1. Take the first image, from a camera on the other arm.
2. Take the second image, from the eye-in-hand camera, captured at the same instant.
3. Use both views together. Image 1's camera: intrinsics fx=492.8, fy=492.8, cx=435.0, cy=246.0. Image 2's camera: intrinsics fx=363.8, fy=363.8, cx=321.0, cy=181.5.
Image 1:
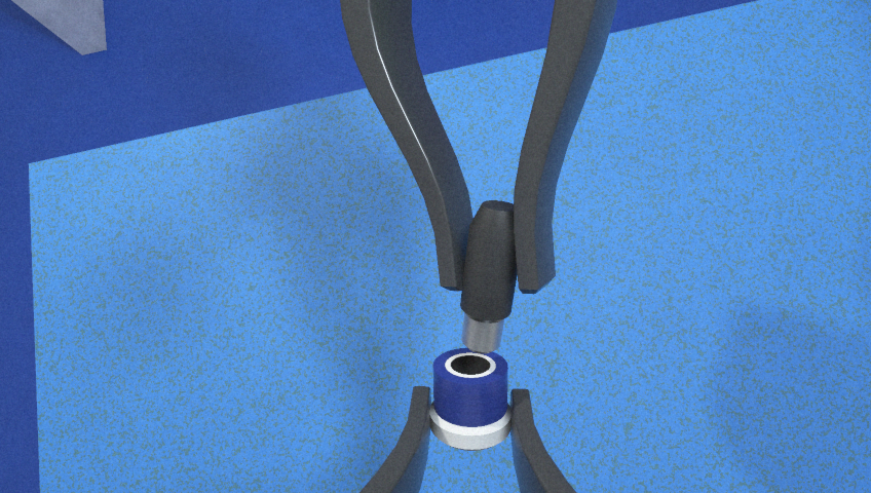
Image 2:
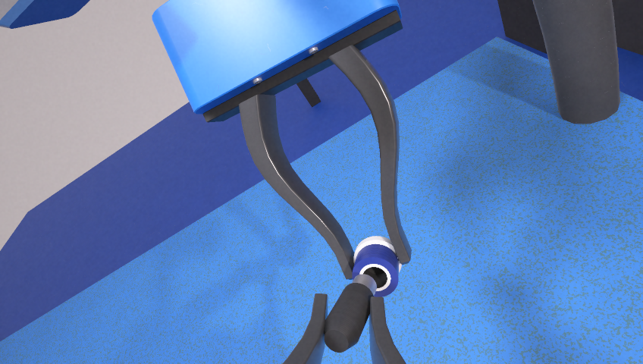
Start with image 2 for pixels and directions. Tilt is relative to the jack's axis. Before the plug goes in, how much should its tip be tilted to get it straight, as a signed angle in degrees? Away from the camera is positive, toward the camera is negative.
-2.1°

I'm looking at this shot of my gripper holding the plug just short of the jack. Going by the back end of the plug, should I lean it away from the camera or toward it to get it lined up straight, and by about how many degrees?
Away from the camera, 2.1°

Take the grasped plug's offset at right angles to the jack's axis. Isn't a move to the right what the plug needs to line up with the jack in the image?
Yes

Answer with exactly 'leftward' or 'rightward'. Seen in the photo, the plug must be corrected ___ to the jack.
rightward

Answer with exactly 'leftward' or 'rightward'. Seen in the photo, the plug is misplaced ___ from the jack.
leftward

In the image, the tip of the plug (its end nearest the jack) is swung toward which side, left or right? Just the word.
right

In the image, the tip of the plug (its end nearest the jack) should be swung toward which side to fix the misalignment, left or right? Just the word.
left

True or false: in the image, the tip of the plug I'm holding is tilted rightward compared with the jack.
True

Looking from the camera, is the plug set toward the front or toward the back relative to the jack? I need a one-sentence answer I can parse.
It is set toward the front.

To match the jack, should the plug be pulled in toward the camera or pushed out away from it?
Pushed out
